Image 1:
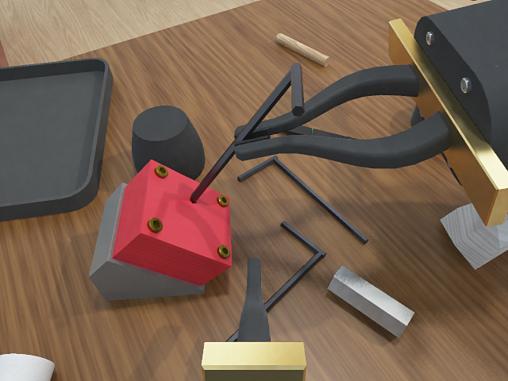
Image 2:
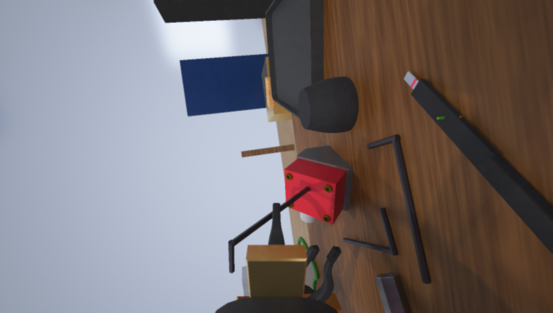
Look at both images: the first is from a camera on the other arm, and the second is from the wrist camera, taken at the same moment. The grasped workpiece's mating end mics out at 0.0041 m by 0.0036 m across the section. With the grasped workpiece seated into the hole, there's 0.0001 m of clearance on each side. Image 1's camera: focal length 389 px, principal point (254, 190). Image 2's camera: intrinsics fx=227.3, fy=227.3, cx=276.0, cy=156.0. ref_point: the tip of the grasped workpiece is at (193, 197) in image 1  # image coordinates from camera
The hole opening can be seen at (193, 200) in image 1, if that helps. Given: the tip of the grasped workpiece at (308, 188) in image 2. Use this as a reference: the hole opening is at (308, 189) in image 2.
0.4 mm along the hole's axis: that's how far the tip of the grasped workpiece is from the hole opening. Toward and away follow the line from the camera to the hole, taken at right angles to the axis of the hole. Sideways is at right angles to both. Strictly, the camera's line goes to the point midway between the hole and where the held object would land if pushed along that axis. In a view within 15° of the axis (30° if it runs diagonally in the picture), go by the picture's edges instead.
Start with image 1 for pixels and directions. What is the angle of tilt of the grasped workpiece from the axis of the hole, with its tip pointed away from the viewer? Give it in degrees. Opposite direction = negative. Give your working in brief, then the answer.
Tip at (193, 197)
50 mm back along its center line: (249, 128)
If it were straight, that would be at (263, 137)
The difference has a component of 3.0 px toward the viewer
At about 1.1 px/mm, that's 3.0 / 1.1 = 2.7 mm
Its rear end leans asin(2.7 / 50) = 3° that way, so its tip points away from the viewer
=> 3
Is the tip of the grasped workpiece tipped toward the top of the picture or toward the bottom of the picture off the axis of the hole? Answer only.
Down
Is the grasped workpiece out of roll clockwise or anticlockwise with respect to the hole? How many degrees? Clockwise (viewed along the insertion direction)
Hard to tell from this view: probably between 19 degrees clockwise and 23 degrees anticlockwise. A closer look or another angle would help.
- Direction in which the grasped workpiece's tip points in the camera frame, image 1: [-0.55, 0.59, 0.59]
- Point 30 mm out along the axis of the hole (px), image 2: (290, 209)
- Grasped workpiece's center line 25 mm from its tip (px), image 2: (289, 202)
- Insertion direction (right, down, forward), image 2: [0.57, -0.40, 0.72]
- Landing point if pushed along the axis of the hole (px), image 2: (308, 188)
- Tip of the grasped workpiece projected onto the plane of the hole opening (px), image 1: (193, 198)
